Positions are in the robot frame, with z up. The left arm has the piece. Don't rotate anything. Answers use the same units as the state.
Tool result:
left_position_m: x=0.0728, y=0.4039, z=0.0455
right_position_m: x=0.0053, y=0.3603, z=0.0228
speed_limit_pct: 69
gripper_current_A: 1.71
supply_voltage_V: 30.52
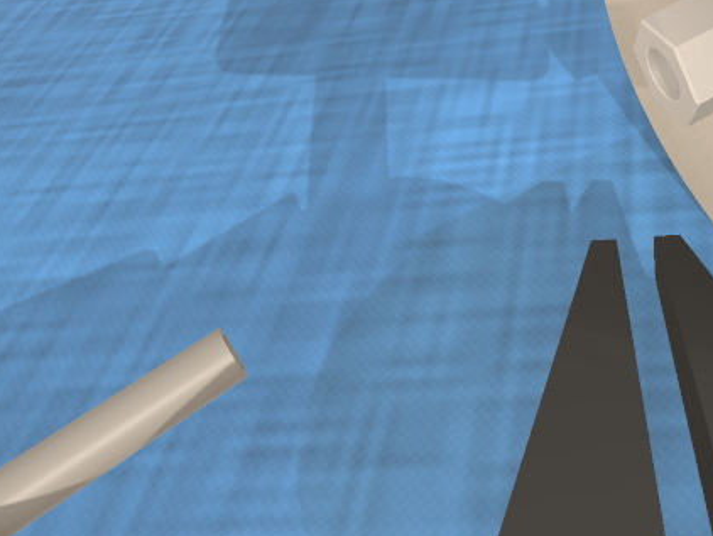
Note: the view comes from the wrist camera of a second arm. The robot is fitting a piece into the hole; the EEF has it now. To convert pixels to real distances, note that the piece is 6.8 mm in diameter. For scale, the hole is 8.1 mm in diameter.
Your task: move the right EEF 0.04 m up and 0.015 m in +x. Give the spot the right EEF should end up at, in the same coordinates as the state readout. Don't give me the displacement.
x=0.0203, y=0.3603, z=0.0628
